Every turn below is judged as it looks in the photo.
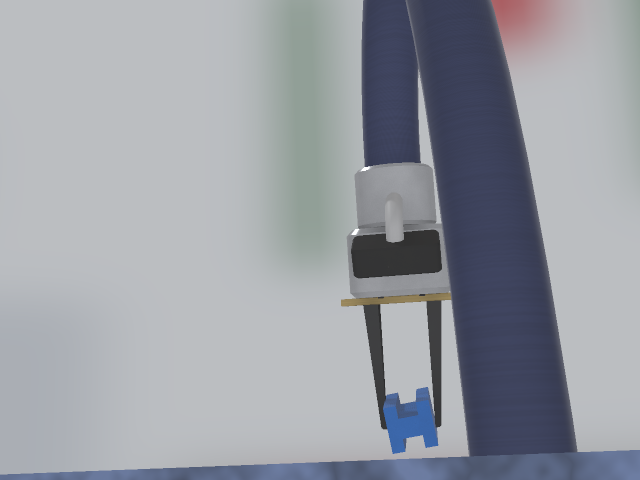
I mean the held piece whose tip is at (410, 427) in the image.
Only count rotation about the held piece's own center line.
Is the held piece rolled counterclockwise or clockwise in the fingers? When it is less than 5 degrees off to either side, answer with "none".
Counterclockwise
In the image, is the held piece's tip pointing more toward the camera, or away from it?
Toward
